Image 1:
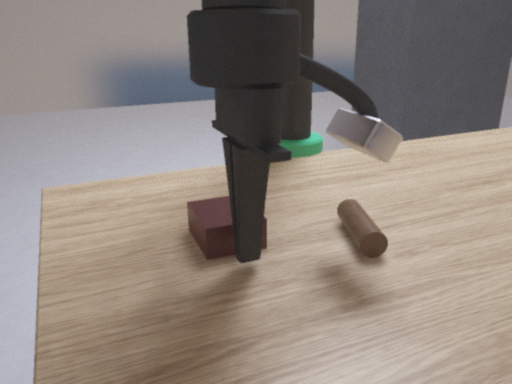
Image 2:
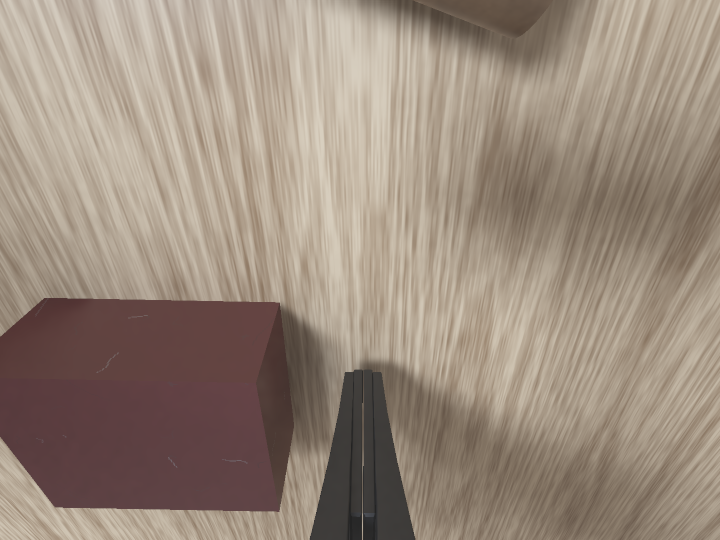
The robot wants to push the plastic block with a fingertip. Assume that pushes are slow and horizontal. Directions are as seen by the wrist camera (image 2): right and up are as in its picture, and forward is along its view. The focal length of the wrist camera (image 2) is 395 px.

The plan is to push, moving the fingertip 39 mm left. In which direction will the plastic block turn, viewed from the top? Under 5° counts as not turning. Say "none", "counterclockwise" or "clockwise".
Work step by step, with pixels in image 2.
The push goes from (363, 389) to (226, 388).
In image 2, it goes mostly left.
The center of mass is at (164, 407). Projected to the push's height, it's at (175, 387).
The push's line passes through the center of mass.
Pushing left, through the center of mass, slides it with almost no turn.
Answer: none
